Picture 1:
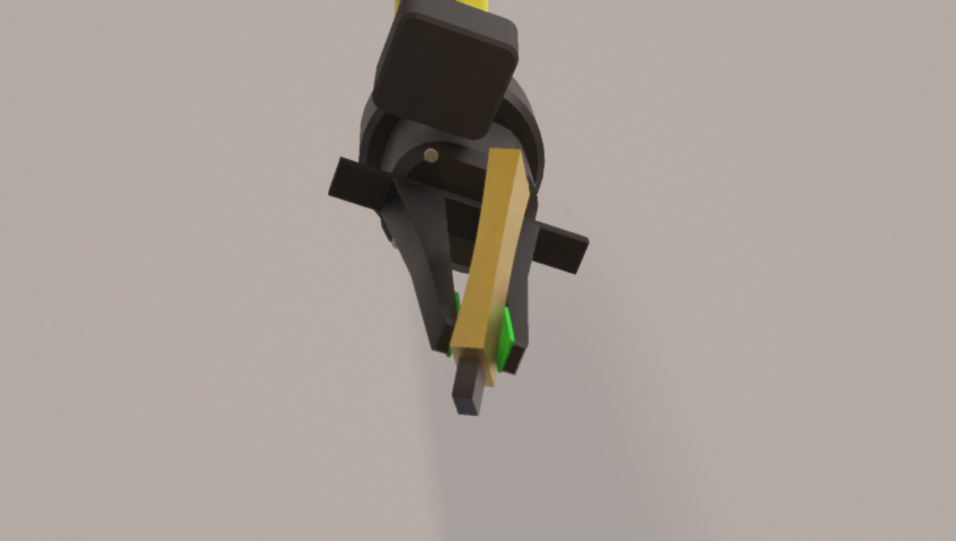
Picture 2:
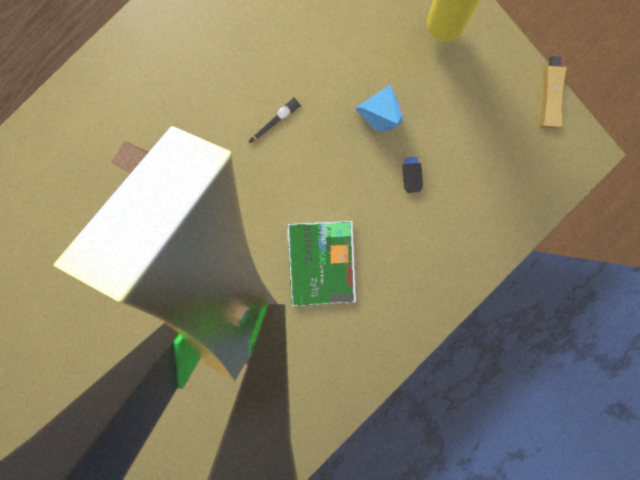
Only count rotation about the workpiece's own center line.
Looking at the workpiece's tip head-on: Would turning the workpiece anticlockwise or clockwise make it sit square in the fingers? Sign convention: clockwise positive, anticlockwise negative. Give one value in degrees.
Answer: 27.2

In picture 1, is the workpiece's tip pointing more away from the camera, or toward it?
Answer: toward
